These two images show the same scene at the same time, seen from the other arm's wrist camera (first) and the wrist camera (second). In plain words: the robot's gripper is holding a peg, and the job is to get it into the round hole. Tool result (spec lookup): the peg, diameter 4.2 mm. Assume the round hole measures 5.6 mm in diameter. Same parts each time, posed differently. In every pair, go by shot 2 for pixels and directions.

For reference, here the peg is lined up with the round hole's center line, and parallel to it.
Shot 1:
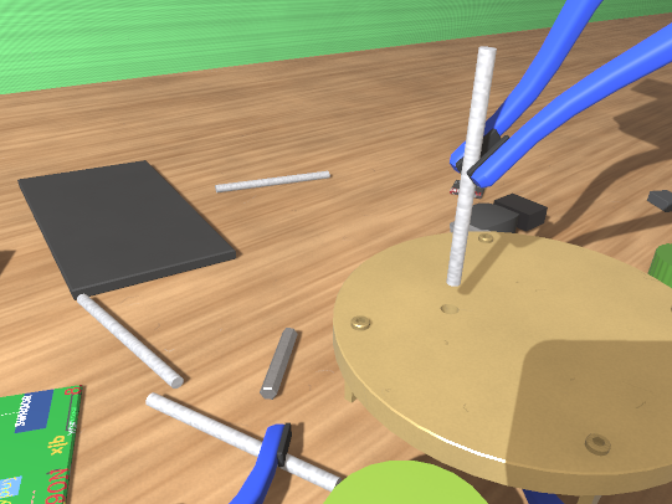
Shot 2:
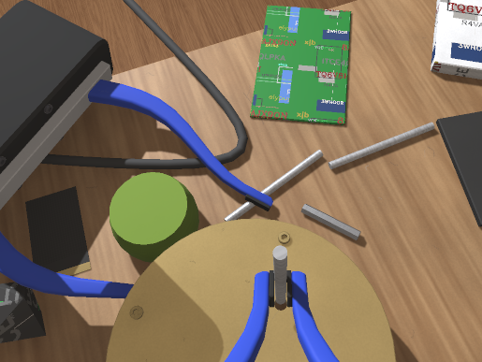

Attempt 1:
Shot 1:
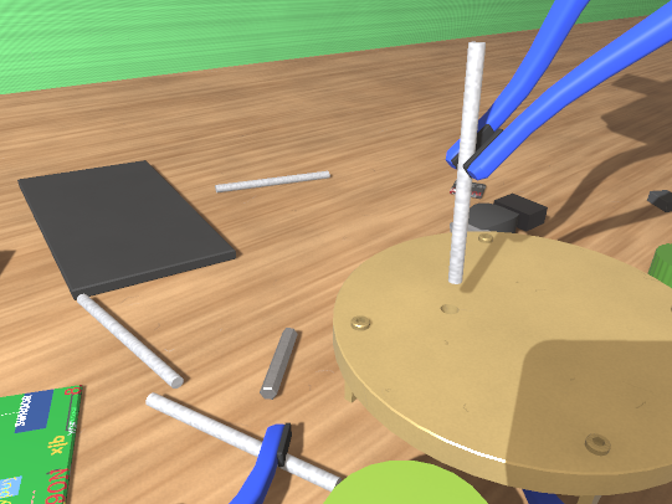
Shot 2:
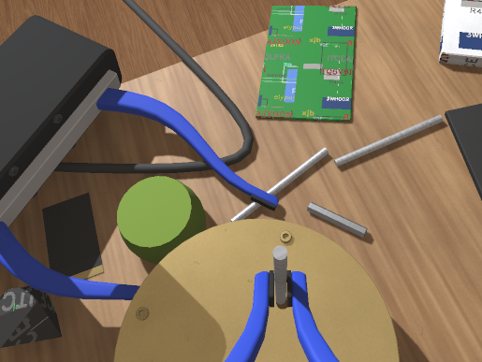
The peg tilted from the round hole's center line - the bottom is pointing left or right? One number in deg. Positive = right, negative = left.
-5
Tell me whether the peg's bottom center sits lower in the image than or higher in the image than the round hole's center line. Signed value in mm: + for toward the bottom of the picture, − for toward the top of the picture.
1
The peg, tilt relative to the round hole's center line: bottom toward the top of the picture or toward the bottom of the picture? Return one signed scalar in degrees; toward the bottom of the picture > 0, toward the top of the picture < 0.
0
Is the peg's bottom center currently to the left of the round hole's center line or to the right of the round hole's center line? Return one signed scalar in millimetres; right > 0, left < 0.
0
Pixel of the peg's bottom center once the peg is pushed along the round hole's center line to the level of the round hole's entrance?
(282, 303)

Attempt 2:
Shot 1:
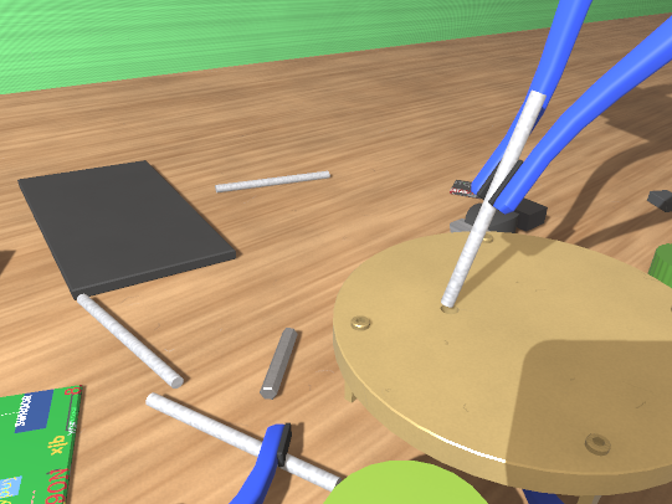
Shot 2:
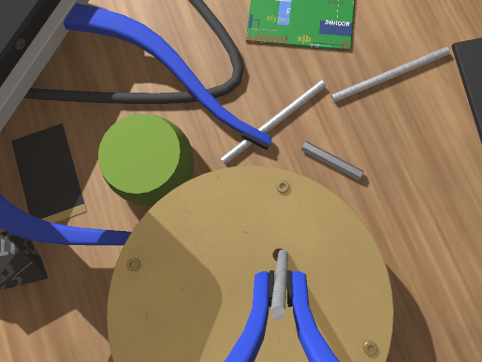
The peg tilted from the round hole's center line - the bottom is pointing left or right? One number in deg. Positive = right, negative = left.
1
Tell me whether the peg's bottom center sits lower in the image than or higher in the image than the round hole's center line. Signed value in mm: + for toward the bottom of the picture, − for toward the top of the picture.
0
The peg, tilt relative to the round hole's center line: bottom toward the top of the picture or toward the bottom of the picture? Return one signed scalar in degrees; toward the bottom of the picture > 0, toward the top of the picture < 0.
-17
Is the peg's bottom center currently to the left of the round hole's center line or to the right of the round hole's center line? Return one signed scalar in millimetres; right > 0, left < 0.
2
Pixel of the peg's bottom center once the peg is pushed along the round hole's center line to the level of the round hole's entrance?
(283, 254)

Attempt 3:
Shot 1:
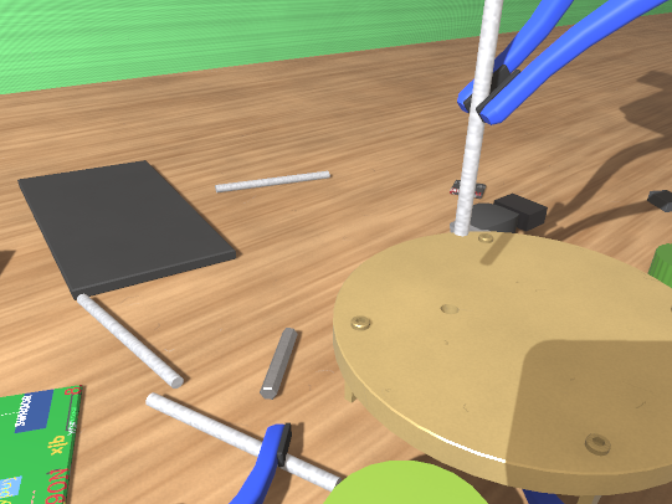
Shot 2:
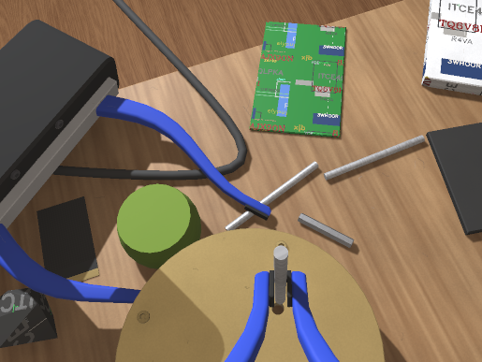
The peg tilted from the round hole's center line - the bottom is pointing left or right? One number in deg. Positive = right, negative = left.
0
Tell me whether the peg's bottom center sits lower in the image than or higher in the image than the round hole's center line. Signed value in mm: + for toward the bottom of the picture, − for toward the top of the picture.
1
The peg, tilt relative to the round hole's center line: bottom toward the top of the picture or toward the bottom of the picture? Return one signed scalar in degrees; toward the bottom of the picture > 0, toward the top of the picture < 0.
0
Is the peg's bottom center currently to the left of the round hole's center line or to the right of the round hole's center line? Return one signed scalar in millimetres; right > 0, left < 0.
1
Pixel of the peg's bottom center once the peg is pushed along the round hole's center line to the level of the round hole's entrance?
(280, 310)

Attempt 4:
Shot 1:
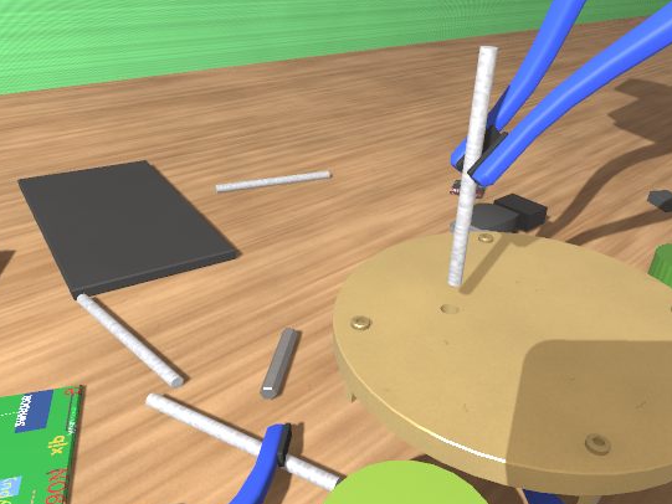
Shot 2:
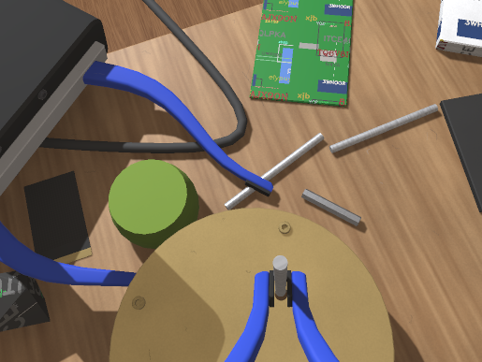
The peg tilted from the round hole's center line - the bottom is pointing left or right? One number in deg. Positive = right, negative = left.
0
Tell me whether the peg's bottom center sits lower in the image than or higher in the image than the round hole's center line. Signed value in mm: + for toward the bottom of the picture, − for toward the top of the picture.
0
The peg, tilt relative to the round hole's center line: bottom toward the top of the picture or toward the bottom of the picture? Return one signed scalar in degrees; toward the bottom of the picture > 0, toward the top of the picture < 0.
0
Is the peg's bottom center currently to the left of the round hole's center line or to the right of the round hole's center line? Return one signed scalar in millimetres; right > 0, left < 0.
0
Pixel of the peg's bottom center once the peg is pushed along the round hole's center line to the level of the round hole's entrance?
(280, 294)

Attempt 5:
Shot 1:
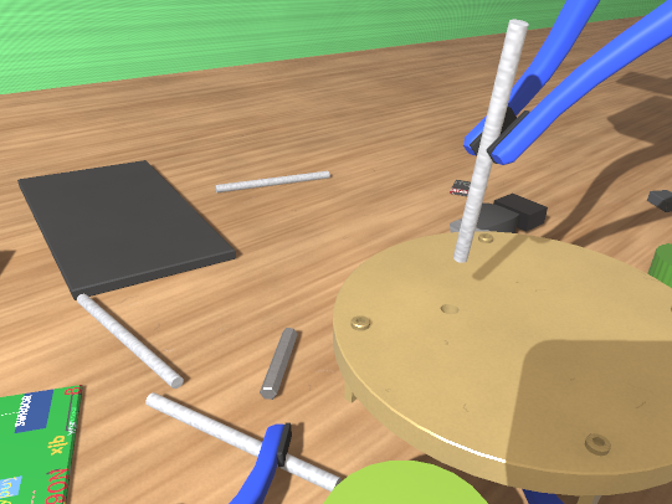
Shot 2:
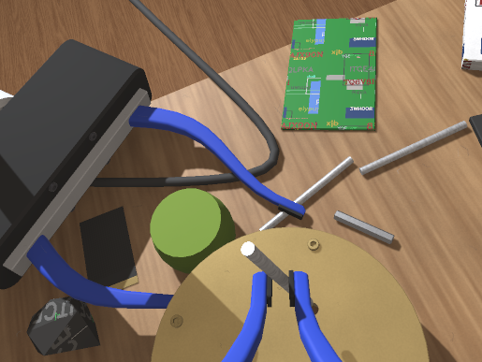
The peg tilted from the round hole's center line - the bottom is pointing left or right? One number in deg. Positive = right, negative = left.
10
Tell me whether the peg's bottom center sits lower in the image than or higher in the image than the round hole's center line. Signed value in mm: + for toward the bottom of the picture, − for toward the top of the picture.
1
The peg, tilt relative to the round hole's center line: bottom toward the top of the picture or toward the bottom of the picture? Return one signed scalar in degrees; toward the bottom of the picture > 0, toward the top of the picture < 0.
2
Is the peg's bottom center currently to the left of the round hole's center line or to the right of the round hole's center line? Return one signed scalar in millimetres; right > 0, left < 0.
0
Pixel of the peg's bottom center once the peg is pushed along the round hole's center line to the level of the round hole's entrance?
(312, 311)
